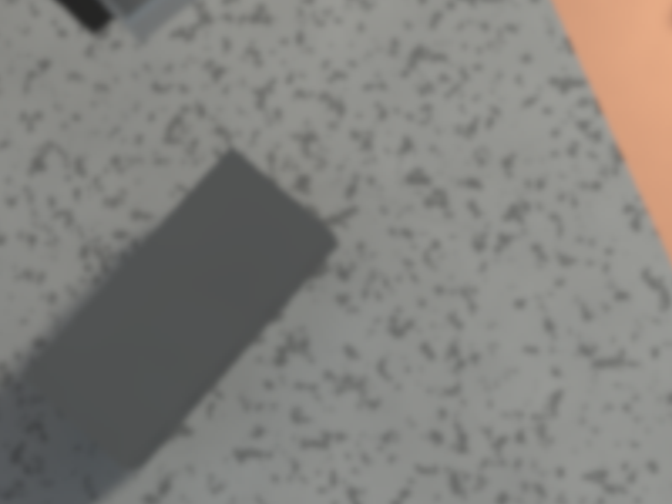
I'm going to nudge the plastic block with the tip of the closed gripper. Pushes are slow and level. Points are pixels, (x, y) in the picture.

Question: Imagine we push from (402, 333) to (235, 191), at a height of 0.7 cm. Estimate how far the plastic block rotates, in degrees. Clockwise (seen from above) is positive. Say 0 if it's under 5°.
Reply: -39
